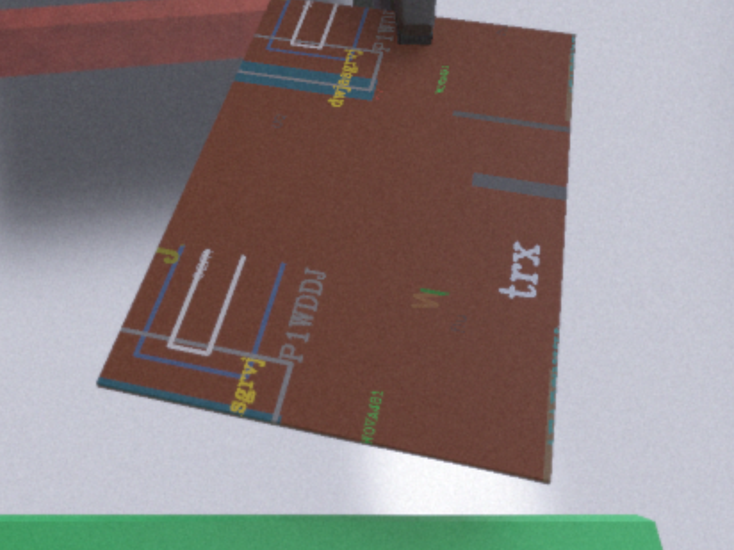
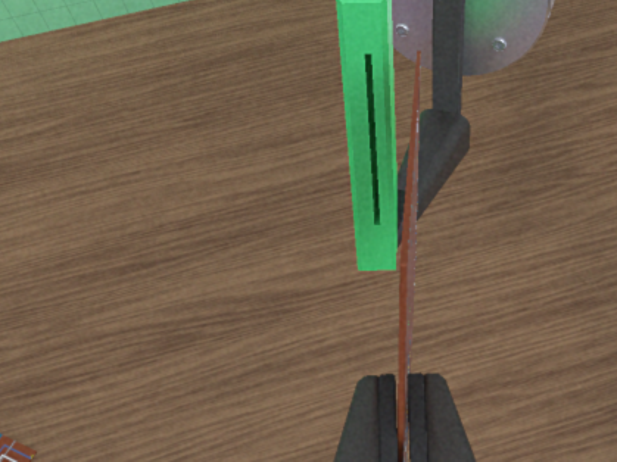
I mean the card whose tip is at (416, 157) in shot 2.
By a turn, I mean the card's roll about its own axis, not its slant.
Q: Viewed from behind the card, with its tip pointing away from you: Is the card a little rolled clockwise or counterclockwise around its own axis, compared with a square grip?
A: Clockwise

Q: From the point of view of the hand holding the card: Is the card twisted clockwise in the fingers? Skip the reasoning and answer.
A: Yes

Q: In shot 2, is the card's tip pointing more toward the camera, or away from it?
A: Away
